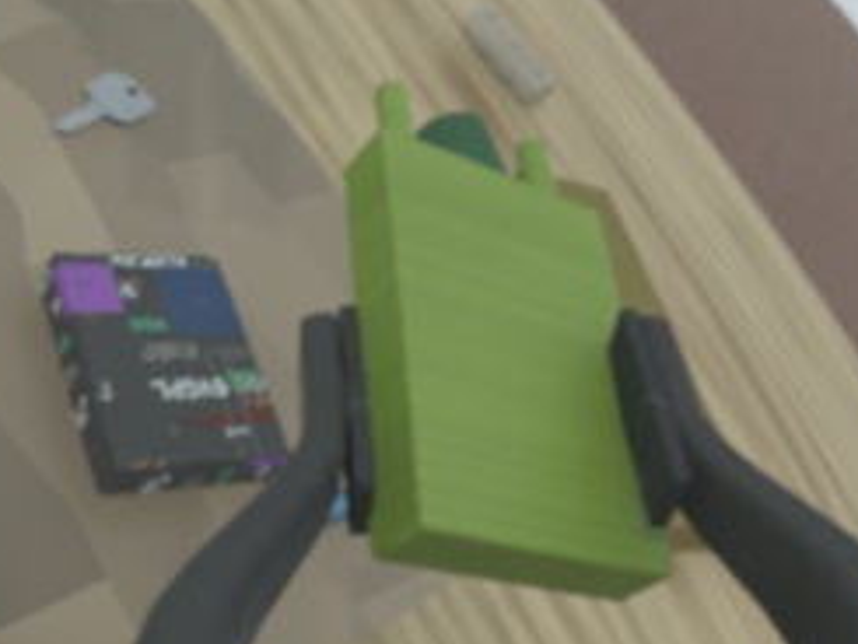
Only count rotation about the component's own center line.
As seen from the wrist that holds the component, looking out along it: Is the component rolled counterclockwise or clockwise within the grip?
clockwise
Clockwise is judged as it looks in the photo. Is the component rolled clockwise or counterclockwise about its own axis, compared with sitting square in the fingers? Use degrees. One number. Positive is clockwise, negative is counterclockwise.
26
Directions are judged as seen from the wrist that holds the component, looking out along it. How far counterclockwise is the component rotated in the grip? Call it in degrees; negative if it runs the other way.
-26
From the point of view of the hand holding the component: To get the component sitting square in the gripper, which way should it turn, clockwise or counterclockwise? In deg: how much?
26 degrees counterclockwise
